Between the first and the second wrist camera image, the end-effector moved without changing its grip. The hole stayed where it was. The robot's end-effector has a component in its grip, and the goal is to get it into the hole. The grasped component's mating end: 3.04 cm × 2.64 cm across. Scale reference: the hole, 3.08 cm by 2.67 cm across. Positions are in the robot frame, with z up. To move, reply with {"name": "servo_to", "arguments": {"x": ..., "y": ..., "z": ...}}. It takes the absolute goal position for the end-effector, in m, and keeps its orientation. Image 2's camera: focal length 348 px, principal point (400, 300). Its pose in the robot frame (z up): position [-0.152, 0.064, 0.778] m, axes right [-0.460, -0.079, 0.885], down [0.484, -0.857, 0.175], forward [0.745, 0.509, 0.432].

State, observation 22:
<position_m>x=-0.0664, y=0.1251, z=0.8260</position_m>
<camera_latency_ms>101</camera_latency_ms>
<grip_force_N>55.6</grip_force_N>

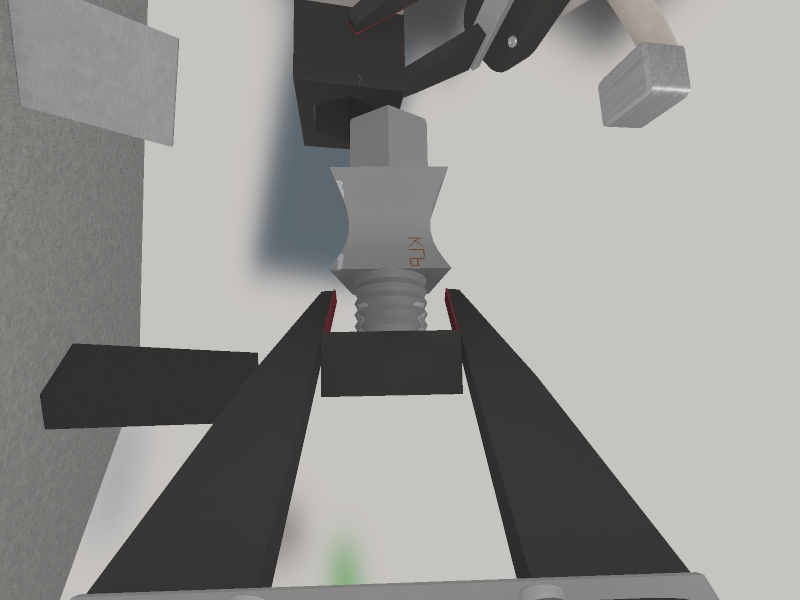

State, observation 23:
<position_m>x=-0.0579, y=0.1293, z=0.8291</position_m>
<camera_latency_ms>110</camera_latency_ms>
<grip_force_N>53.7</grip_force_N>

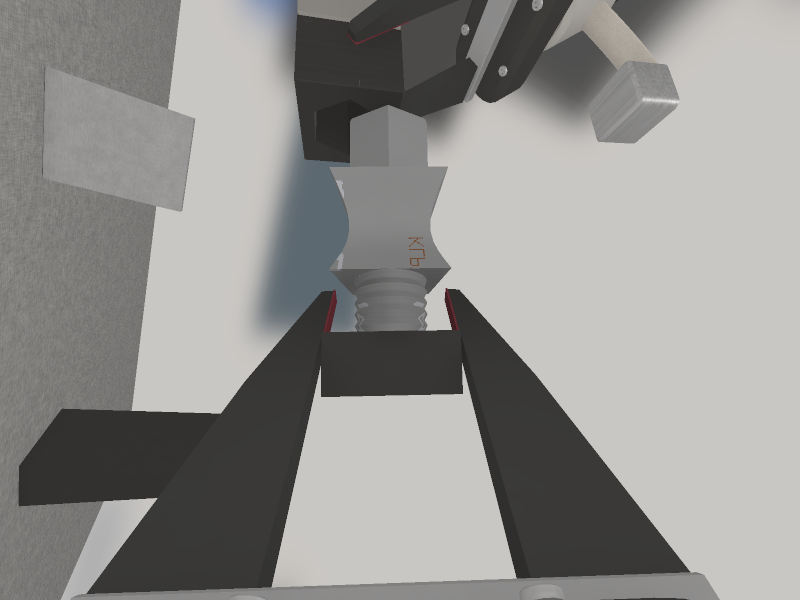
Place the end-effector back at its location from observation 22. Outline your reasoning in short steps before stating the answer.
Now at x=-0.0579, y=0.1293, z=0.8291
Move by x=-0.0085, y=-0.0042, z=-0.0031
x: -0.0579 - 0.0085 = -0.0664
y: 0.1293 - 0.0042 = 0.1251
z: 0.8291 - 0.0031 = 0.8260
Answer: {"name": "servo_to", "arguments": {"x": -0.0664, "y": 0.1251, "z": 0.8260}}
